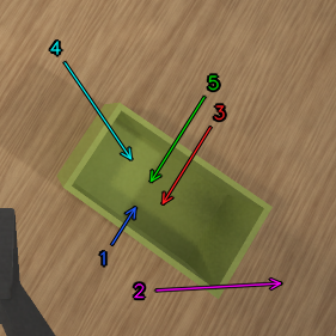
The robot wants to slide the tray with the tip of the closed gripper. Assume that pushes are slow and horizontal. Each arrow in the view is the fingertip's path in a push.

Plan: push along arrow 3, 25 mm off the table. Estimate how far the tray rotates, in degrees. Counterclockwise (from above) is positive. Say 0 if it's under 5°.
-29

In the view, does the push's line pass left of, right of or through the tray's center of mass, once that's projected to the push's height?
Right of it

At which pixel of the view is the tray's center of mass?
[151, 188]

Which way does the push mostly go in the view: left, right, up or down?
down

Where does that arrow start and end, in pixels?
From [210, 127] to [163, 203]
